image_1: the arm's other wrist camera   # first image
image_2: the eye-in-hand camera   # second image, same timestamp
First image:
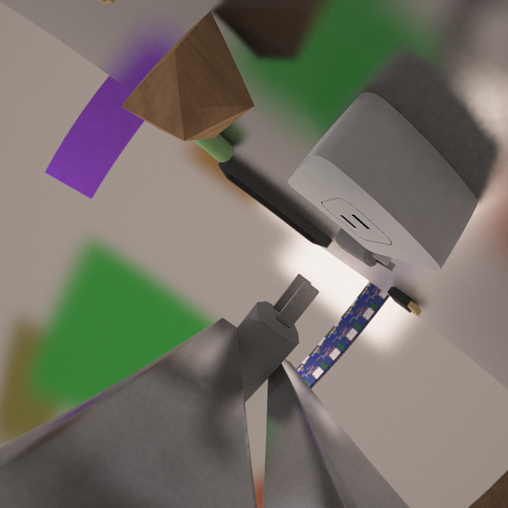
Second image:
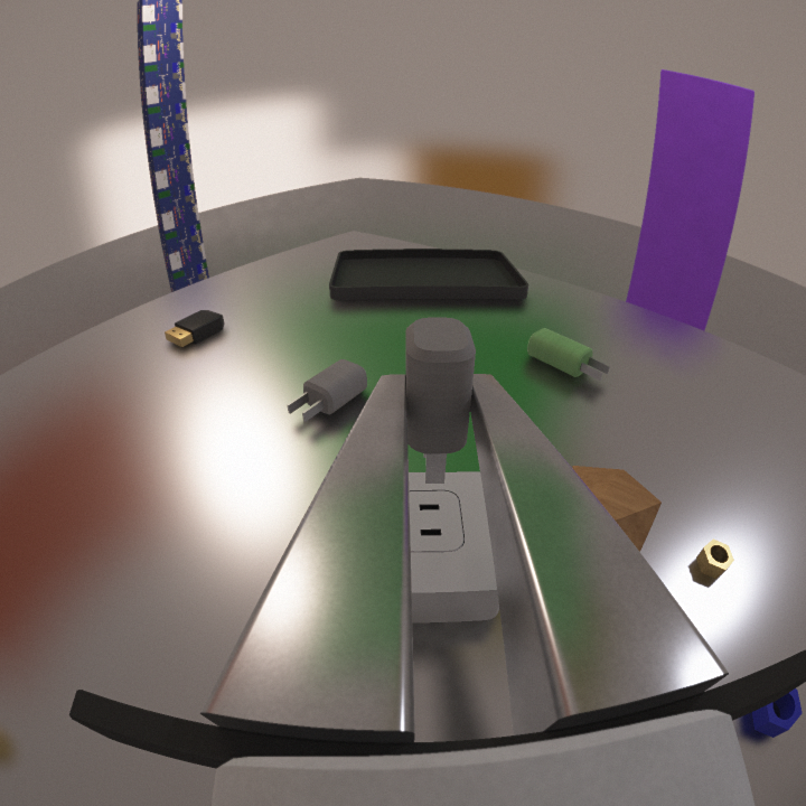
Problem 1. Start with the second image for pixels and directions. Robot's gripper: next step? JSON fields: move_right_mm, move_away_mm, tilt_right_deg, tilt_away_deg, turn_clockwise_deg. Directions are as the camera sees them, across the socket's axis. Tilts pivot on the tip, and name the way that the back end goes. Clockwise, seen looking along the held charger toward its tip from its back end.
{"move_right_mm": 0.0, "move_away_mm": -0.1, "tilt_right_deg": 1, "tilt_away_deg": 0, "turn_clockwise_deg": 0}
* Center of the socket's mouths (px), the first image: x=354, y=221
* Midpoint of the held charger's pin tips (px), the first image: x=308, y=281
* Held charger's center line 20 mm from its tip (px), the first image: x=275, y=324
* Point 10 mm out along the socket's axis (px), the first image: x=338, y=243
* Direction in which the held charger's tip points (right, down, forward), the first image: [0.60, -0.80, -0.09]
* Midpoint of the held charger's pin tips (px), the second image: x=433, y=469
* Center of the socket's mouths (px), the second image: x=430, y=519
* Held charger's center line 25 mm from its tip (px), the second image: x=436, y=411
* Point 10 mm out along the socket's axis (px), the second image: x=431, y=502
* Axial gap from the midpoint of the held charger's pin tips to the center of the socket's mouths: 0.0275 m
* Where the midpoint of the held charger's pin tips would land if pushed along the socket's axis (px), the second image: x=430, y=519
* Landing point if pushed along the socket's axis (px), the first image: x=354, y=221
